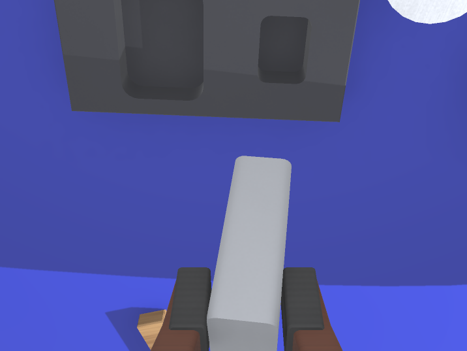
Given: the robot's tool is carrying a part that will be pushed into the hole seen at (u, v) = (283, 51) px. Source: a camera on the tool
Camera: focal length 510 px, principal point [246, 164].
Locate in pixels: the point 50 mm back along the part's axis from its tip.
[244, 325]
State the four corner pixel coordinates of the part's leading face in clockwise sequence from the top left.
[234, 155], [292, 159], [288, 209], [237, 205]
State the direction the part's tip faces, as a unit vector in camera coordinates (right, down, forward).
[0.12, -0.73, 0.67]
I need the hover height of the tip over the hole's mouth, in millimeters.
48 mm
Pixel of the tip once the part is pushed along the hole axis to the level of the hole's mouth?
[259, 115]
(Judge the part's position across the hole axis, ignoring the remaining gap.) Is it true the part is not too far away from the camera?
No
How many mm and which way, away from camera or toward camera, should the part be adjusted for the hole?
26 mm toward the camera.
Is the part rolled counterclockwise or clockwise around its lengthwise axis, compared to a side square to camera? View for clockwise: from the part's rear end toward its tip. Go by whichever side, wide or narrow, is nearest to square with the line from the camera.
Counterclockwise
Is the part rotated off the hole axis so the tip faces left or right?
Right
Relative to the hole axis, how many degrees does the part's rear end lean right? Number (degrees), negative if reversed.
-8
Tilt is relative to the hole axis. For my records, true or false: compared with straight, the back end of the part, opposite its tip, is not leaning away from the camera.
False
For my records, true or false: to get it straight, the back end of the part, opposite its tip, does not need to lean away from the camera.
True
